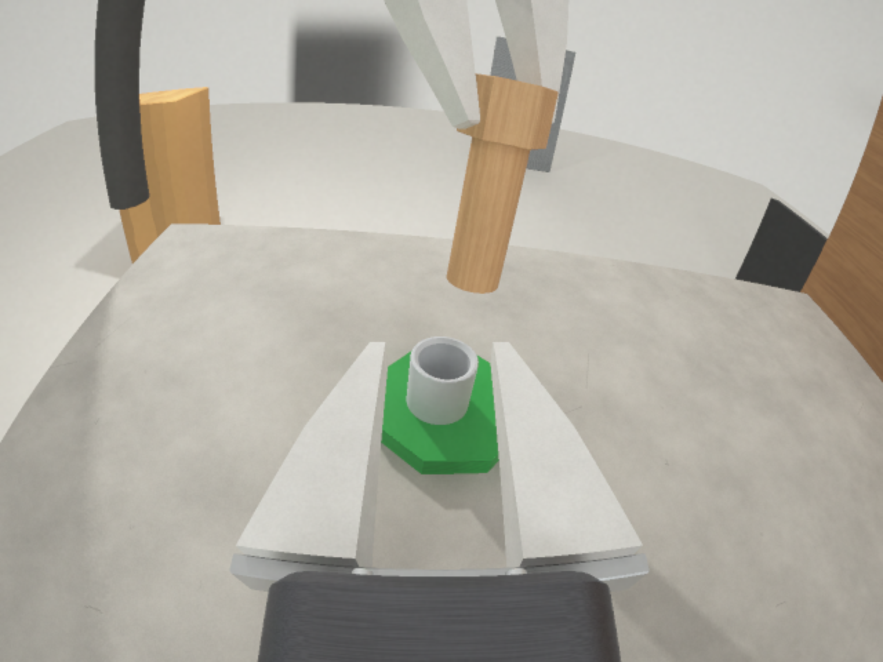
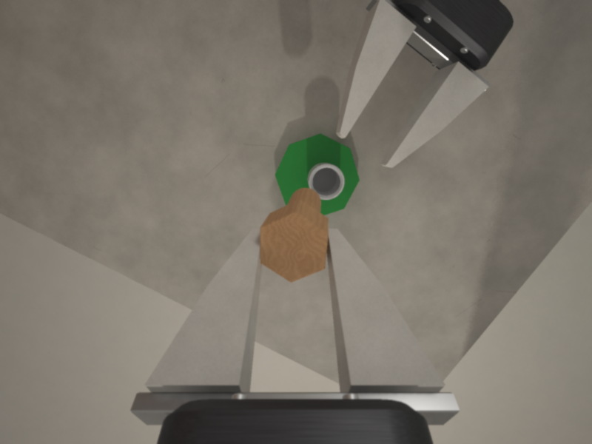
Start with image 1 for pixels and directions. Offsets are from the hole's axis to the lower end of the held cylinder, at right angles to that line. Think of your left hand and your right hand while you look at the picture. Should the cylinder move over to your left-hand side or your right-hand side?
It should move over to the left-hand side.
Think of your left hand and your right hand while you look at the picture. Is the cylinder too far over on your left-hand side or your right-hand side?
It's too far over on the right-hand side.
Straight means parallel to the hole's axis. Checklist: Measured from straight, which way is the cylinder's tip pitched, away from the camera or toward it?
The tip is pitched 7° toward the camera.
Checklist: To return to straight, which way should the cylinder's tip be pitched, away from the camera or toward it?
The tip should be pitched 7° away from the camera.
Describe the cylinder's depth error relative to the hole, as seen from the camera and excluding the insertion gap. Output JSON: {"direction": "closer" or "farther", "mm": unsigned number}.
{"direction": "farther", "mm": 24}
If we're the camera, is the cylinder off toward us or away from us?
away from us
